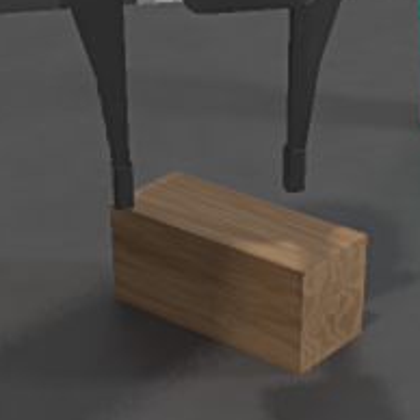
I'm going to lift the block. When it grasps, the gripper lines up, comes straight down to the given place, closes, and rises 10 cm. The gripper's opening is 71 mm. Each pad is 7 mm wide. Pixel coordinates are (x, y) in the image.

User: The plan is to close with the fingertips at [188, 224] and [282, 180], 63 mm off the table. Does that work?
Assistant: No.
